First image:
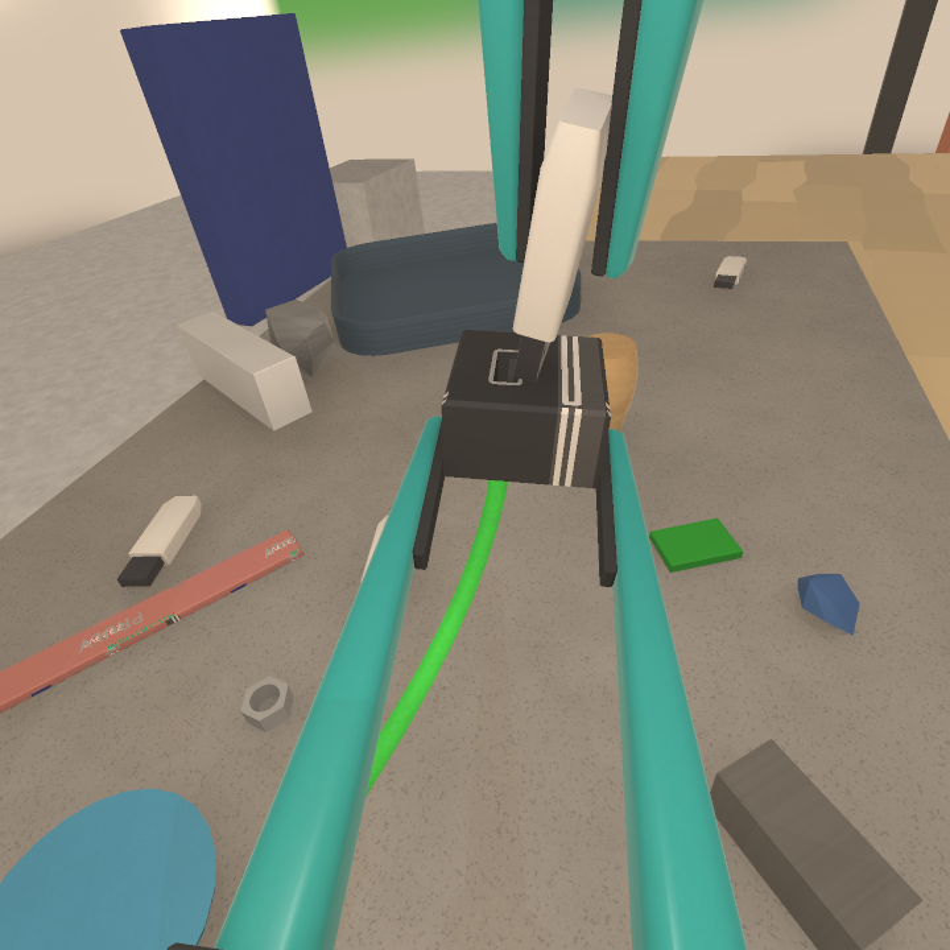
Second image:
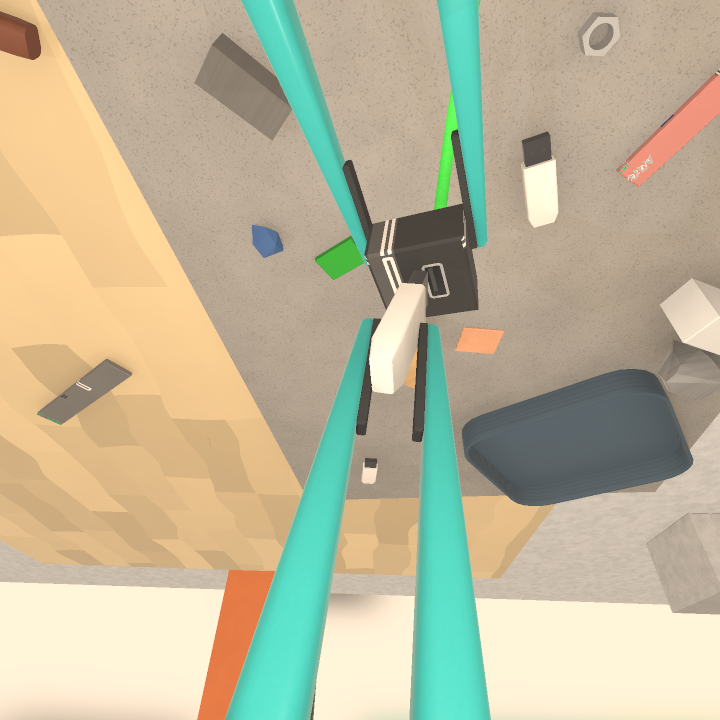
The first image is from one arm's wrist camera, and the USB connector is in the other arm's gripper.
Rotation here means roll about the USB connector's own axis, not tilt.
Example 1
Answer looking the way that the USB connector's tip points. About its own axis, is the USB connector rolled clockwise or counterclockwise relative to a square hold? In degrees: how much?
counterclockwise, 7°

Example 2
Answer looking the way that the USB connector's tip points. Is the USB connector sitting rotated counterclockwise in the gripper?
yes
